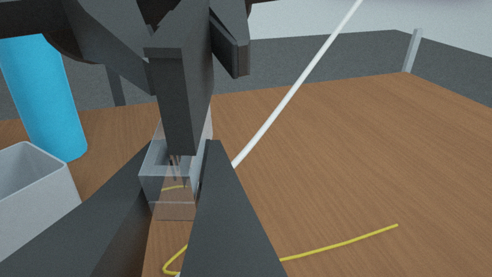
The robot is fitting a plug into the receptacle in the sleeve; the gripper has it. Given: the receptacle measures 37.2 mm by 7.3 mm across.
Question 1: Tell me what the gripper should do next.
Swing the plug's tail end 3° to the near side, pivoting on its leading end. Shift the plug 6 mm left and 9 mm to the far side. Then push it straight in.

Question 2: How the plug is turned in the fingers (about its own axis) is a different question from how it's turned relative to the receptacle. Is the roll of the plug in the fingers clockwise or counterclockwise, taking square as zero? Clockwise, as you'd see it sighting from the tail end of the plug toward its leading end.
Clockwise

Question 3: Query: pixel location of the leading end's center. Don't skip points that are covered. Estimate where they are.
[195, 114]

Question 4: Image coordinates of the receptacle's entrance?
[178, 125]

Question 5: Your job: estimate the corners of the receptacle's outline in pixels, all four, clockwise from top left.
[178, 94], [197, 95], [179, 165], [154, 165]

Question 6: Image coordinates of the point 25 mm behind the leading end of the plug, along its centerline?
[184, 29]

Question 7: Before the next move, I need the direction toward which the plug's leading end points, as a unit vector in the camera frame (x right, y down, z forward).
[0.00, 0.78, 0.62]

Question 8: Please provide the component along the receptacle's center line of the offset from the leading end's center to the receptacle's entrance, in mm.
10 mm

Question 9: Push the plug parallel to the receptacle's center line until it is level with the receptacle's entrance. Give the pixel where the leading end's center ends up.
[199, 140]
